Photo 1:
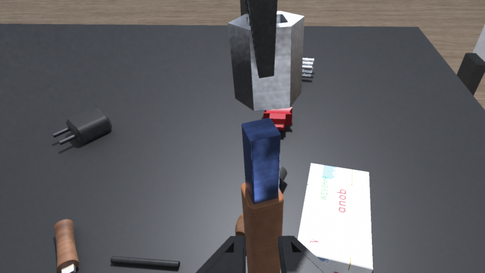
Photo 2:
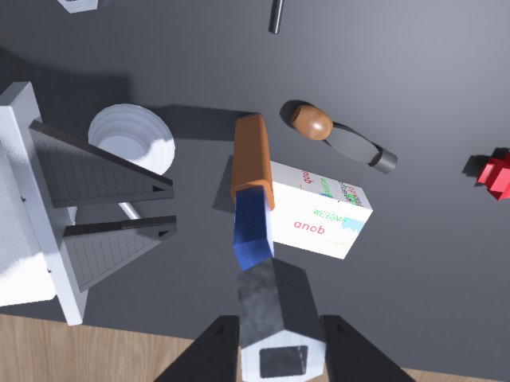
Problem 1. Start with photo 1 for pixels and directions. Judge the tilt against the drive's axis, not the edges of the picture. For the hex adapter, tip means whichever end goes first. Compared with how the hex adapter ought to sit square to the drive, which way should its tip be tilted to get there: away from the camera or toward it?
Away from the camera
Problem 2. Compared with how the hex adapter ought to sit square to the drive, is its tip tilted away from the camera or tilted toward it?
Toward it
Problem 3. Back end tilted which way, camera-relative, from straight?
Away from the camera.
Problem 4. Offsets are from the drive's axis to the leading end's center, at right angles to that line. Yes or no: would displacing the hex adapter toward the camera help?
Yes
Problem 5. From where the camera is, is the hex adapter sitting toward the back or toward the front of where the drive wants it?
back
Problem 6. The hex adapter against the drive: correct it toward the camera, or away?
toward the camera
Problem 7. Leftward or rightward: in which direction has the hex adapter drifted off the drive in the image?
Rightward
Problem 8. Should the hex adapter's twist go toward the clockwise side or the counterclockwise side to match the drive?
counterclockwise
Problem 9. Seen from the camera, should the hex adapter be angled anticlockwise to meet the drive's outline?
Yes
